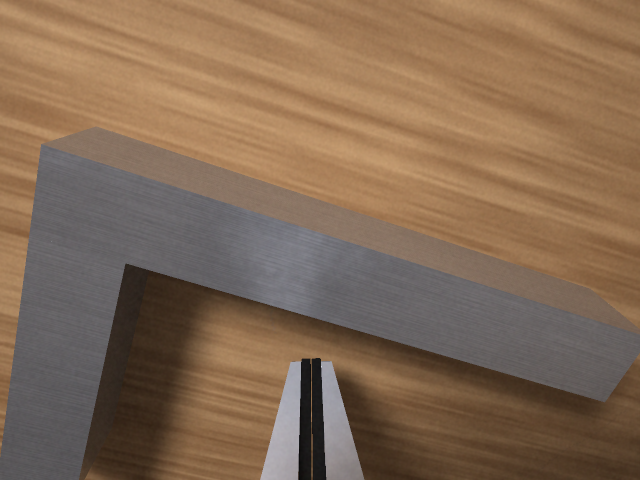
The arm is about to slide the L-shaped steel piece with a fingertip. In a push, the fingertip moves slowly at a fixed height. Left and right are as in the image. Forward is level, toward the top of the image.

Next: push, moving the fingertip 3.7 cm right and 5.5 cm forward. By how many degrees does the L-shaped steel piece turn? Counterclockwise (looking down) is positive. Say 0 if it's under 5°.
33
